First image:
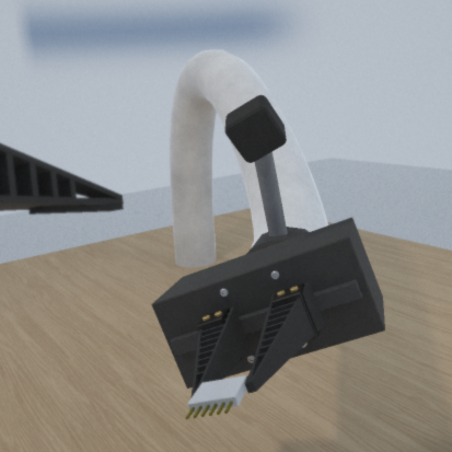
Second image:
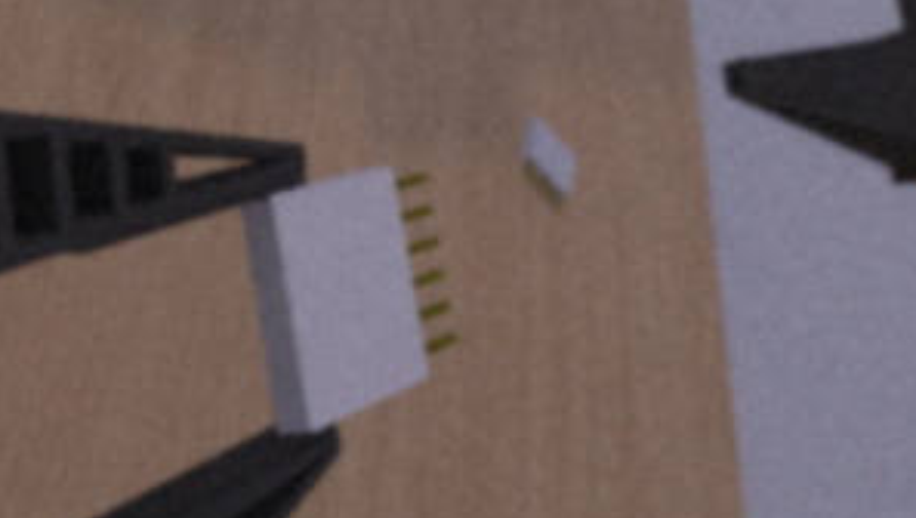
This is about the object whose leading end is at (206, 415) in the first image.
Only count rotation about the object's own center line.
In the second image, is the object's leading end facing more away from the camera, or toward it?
away
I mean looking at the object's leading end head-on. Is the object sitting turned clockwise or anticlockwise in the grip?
clockwise
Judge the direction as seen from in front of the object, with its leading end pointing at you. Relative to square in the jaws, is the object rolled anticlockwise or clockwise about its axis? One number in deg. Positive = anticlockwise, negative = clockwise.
-6
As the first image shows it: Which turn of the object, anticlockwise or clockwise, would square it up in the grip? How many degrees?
anticlockwise, 6°
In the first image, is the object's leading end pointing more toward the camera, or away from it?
toward
